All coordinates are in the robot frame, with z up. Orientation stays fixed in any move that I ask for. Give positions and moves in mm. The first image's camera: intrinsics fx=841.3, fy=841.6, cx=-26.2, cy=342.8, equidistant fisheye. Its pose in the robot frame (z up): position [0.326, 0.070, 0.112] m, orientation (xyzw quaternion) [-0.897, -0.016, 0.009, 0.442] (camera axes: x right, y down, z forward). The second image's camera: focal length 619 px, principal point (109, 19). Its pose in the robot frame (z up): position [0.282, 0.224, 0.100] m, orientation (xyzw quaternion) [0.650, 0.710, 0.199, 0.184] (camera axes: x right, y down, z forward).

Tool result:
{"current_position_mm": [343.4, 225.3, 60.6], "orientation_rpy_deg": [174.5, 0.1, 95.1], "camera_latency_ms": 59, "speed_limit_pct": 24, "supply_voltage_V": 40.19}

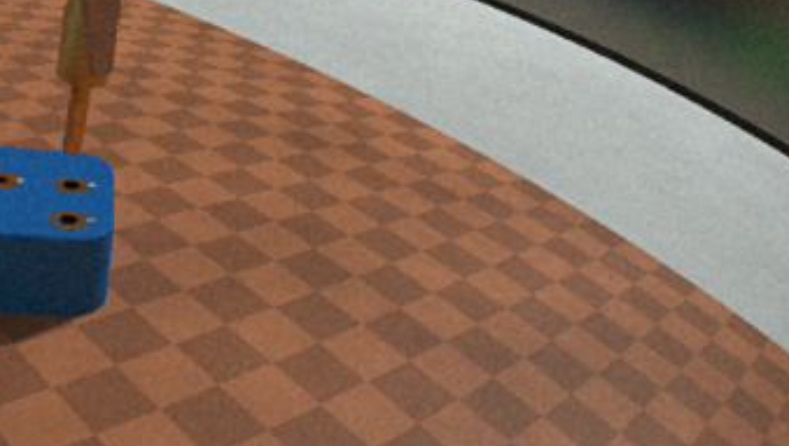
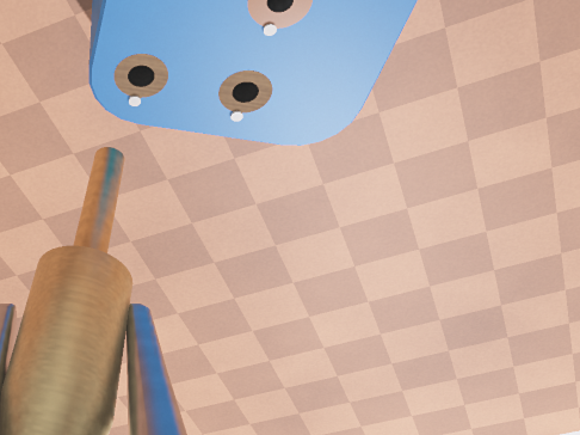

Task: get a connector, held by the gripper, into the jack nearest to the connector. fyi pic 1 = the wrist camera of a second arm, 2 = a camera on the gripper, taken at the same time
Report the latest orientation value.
[174.5, 0.1, 95.1]

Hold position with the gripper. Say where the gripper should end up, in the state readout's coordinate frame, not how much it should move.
[343.4, 225.3, 60.6]

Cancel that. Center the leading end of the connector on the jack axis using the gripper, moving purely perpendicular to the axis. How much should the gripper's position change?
[0.8, 5.0, 0.0]
